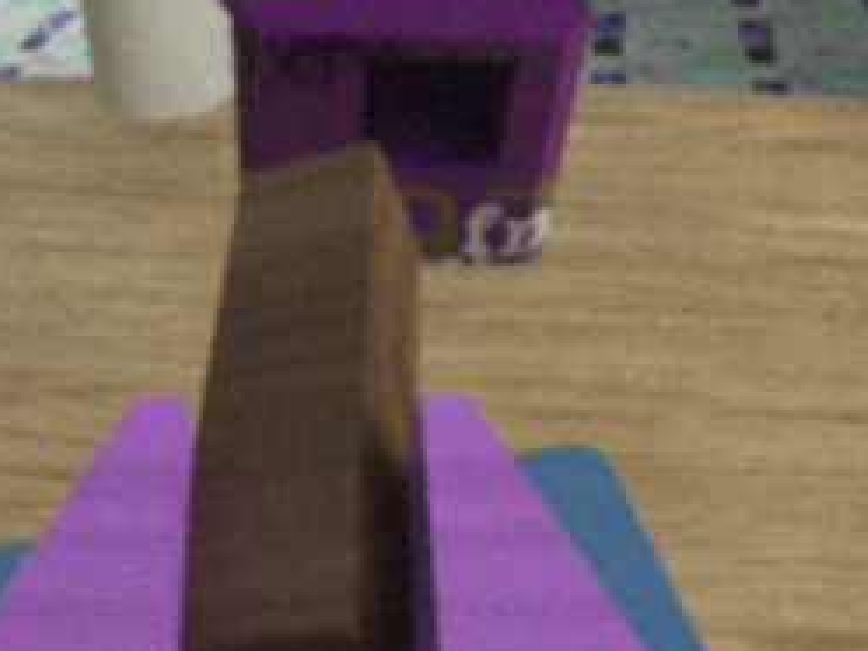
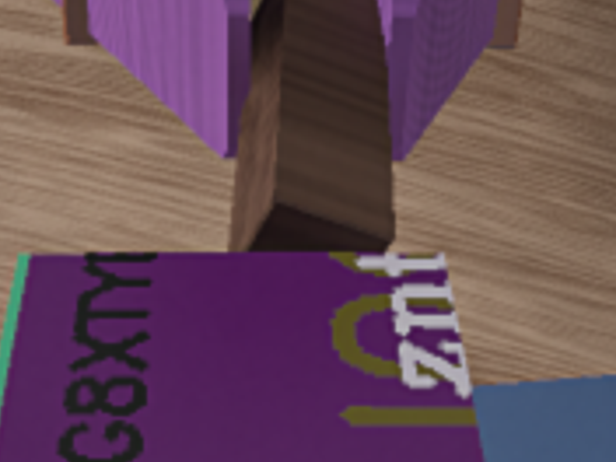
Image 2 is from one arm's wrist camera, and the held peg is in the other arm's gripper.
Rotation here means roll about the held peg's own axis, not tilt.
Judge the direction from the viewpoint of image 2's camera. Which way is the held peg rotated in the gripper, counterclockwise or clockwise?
Clockwise
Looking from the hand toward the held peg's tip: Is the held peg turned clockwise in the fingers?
No
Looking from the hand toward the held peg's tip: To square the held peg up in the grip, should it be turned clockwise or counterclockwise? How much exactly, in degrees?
Clockwise, 21°
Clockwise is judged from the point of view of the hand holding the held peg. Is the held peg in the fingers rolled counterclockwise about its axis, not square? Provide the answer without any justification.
Yes
